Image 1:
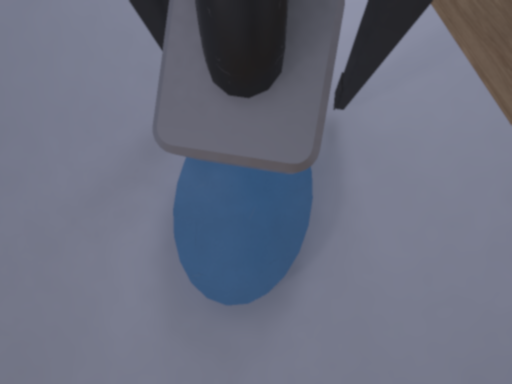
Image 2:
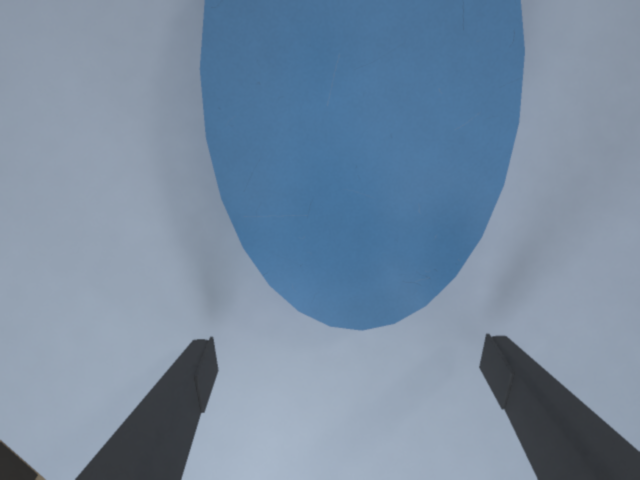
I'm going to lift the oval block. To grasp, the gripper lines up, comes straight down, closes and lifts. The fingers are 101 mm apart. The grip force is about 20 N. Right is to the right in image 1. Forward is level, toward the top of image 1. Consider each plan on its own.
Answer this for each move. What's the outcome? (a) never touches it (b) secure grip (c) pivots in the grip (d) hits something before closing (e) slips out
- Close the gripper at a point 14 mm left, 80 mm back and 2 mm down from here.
b
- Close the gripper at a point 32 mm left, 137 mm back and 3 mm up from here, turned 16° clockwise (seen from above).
e
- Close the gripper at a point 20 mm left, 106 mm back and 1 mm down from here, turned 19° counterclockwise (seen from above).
b
